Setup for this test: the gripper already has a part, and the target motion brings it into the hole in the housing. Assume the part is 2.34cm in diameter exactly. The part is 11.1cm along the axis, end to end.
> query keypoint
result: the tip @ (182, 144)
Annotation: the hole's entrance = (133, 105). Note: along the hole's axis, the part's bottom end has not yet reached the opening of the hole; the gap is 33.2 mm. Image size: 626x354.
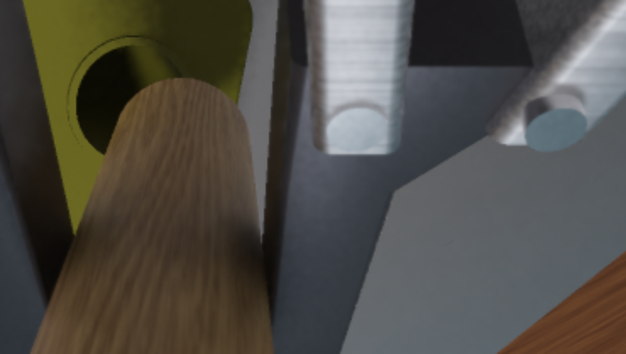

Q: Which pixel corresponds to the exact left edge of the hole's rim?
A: (75, 110)
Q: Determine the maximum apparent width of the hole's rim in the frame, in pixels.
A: 117 px
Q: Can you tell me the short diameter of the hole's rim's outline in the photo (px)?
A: 111 px
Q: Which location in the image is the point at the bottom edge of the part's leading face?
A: (183, 197)
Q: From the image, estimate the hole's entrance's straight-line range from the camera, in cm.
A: 18.9 cm
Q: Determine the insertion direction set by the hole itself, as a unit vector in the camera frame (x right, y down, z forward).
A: [-0.34, -0.45, 0.83]
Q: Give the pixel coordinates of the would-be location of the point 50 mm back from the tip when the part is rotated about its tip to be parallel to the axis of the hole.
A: (302, 251)
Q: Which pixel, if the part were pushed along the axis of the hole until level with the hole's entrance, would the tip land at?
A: (133, 100)
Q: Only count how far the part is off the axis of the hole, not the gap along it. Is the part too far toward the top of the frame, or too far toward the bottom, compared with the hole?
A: Too far toward the top
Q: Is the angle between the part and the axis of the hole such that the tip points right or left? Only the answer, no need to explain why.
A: right
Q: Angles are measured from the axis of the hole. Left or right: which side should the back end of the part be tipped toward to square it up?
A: Right
